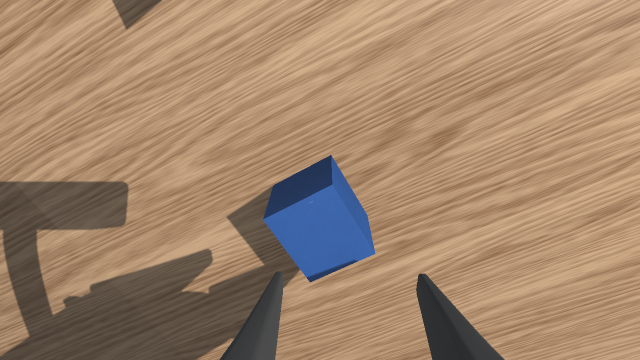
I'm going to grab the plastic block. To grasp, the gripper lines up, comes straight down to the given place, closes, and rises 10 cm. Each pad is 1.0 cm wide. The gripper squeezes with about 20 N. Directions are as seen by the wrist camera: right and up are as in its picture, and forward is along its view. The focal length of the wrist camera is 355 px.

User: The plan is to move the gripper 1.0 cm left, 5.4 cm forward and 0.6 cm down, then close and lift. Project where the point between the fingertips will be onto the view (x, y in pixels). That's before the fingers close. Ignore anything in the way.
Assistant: [321, 263]

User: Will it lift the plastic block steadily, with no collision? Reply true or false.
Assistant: false

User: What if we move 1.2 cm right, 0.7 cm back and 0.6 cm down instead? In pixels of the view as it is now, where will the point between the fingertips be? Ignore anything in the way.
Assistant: [385, 303]

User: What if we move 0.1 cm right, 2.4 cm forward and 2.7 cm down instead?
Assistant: [348, 328]
